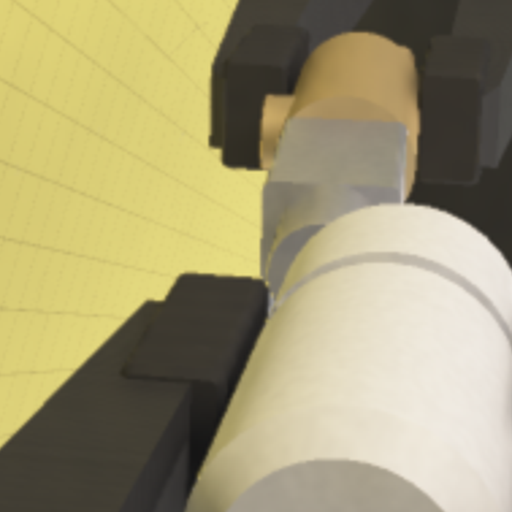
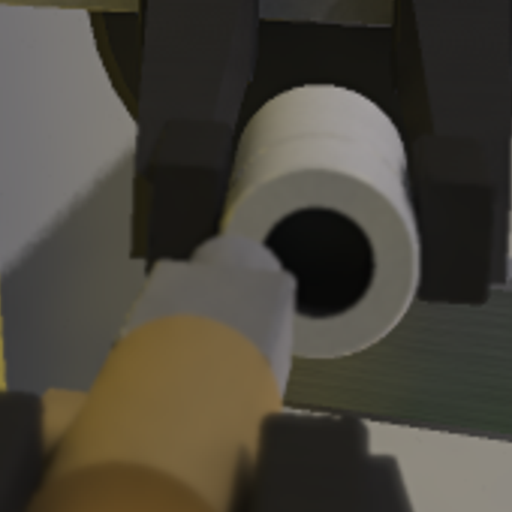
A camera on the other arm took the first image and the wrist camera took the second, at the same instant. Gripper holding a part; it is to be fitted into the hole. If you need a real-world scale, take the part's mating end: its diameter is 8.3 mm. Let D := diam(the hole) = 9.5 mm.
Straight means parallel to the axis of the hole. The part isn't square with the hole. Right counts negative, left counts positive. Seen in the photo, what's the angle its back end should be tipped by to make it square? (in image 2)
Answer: -3.9°
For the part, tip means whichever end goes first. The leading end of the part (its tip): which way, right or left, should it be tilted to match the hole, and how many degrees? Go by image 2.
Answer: Left, 3.9°
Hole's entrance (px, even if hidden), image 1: (401,320)
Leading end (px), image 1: (321,275)
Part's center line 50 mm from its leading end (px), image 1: (359,87)
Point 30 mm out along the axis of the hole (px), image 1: (435,179)
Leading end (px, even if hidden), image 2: (234,284)
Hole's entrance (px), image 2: (317,262)
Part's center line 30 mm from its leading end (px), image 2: (177,434)
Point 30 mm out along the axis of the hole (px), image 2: (312,403)
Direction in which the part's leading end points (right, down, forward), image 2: [0.16, -0.13, 0.98]
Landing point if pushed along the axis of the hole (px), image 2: (239,257)
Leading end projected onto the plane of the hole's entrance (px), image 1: (307,313)
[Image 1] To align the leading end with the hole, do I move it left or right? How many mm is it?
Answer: Right, 6 mm
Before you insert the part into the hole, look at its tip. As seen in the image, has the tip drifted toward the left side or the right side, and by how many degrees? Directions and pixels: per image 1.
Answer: The right side, 3.8 degrees
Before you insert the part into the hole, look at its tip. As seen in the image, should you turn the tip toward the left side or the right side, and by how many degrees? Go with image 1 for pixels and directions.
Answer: The left side, 3.8 degrees
